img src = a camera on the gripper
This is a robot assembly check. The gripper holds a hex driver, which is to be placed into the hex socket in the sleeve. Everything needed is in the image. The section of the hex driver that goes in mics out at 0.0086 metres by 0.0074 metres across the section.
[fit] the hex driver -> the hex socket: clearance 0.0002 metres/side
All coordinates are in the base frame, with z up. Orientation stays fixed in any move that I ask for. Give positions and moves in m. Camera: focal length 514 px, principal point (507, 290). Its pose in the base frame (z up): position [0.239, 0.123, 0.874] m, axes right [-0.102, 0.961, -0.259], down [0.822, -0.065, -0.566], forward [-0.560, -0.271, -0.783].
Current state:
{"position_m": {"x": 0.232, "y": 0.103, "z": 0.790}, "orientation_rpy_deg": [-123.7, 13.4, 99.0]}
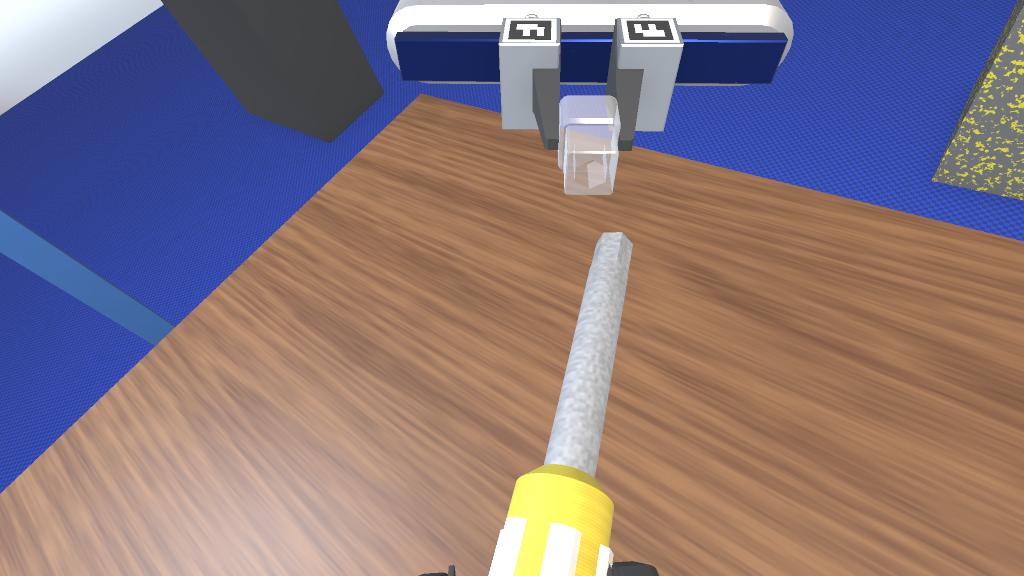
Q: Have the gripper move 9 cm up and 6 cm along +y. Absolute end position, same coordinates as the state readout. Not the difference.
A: {"x": 0.232, "y": 0.163, "z": 0.880}
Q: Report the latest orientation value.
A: [-123.7, 13.4, 99.0]
